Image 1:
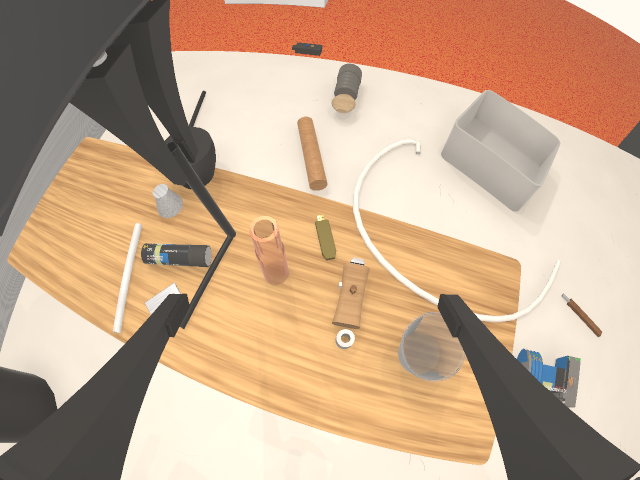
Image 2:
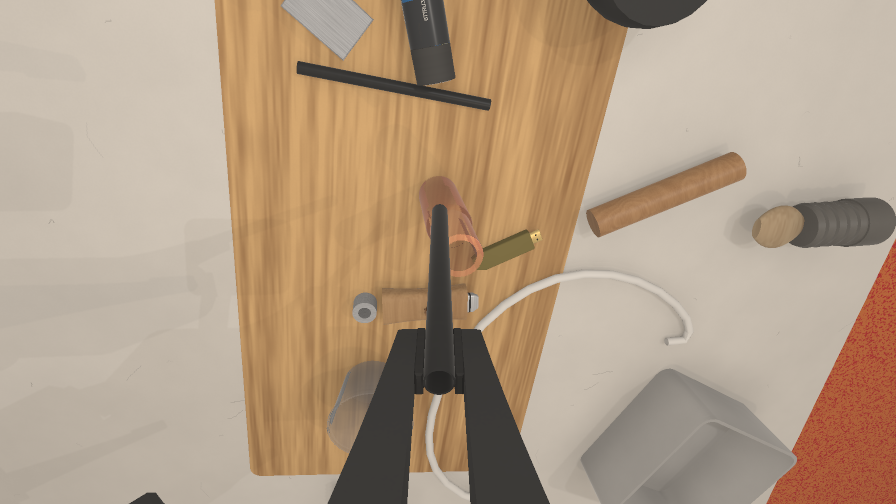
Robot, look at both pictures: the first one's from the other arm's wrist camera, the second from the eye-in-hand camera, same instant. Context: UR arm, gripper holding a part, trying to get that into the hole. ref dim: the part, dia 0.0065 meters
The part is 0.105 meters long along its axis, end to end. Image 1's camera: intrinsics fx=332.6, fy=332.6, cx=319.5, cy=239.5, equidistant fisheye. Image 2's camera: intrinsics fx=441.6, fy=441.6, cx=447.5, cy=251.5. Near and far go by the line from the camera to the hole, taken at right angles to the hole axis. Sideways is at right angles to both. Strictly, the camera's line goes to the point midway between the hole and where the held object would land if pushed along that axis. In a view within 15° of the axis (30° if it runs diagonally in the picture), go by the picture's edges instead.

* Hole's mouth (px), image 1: [263, 228]
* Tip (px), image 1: [231, 234]
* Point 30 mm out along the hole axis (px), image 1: [257, 206]
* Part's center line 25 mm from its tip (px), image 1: [221, 220]
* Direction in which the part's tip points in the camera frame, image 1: [0.02, 0.34, 0.94]
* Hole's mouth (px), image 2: [460, 256]
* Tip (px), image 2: [439, 211]
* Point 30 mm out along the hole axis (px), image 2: [472, 289]
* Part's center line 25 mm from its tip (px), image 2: [439, 233]
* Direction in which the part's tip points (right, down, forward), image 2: [-0.02, -0.41, 0.91]
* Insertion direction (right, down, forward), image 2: [-0.13, -0.42, 0.90]
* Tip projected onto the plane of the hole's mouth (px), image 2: [439, 211]
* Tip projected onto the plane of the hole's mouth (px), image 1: [231, 234]
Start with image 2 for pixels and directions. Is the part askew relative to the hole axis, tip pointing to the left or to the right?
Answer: Right
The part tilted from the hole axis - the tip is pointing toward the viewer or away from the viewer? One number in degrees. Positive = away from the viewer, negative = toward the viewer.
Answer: 3
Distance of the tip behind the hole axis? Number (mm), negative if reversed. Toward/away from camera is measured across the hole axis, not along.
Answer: -23.2
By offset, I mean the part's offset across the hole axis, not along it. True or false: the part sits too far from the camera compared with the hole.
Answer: False
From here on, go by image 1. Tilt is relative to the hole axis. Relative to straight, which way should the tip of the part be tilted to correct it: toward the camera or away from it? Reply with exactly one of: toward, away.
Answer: toward
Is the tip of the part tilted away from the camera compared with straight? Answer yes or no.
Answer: yes
